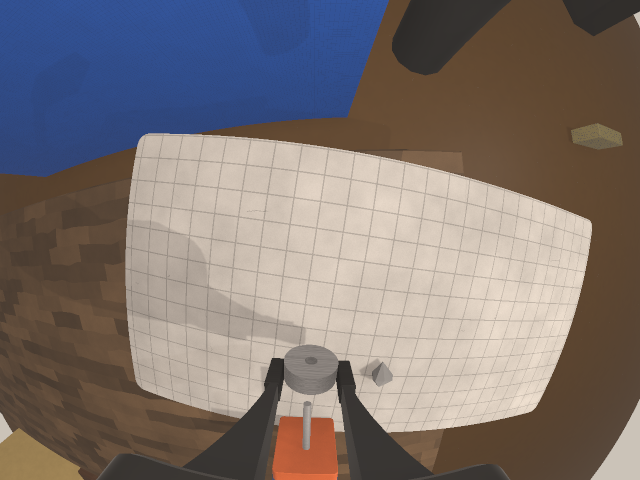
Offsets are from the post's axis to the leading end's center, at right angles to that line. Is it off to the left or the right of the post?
right
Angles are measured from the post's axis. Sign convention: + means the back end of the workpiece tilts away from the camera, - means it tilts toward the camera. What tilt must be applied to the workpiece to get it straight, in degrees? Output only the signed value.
+9
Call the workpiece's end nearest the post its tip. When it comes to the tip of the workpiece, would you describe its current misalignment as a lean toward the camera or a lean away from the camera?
Away
